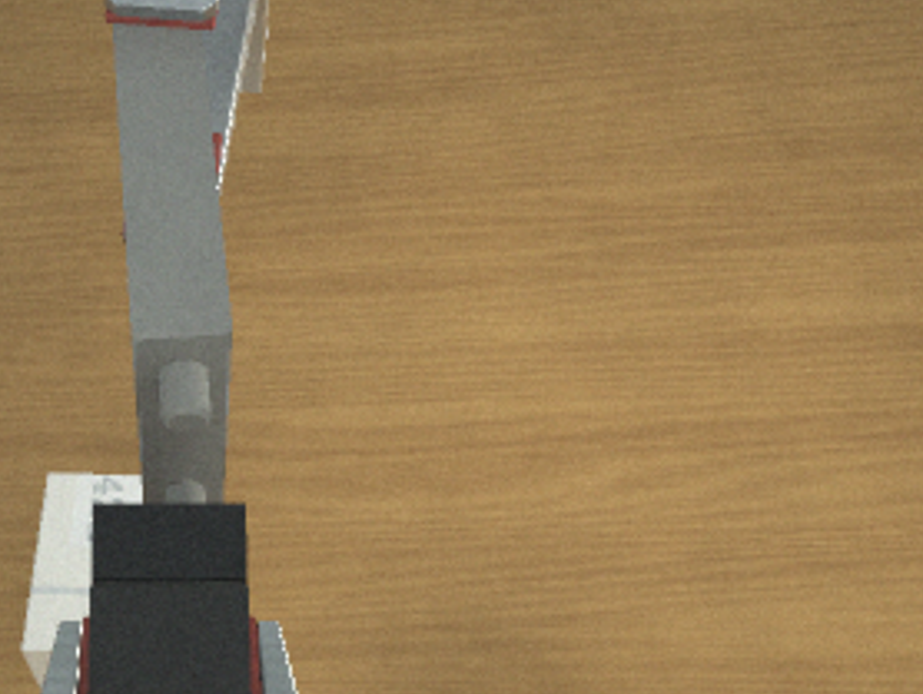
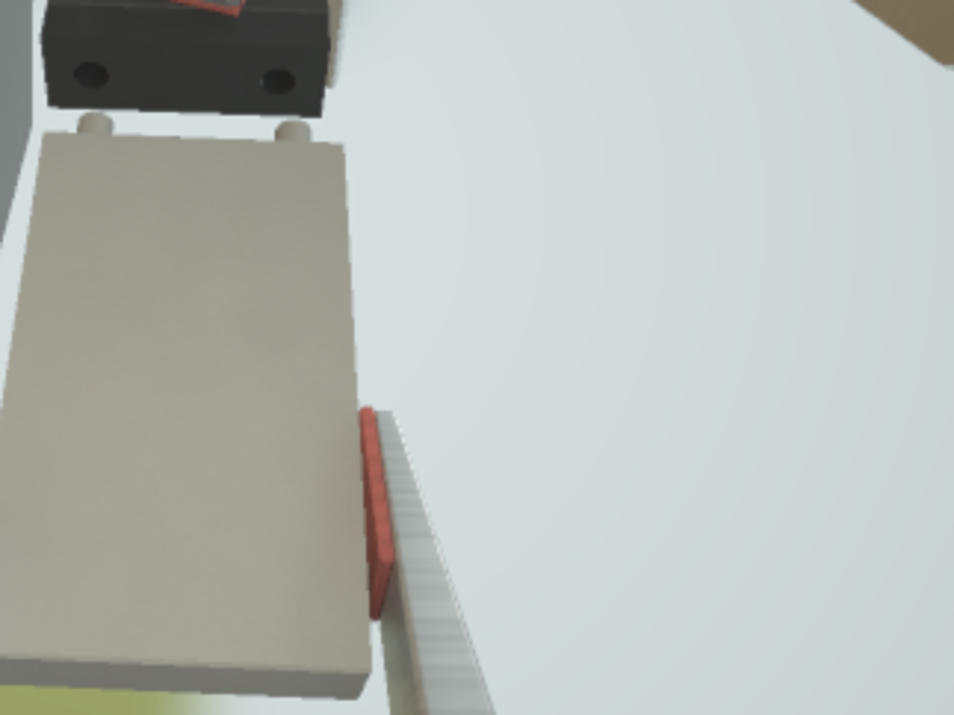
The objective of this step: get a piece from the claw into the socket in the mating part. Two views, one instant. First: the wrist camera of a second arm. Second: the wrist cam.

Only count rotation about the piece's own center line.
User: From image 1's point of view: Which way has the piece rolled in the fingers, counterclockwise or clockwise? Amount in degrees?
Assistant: 0°
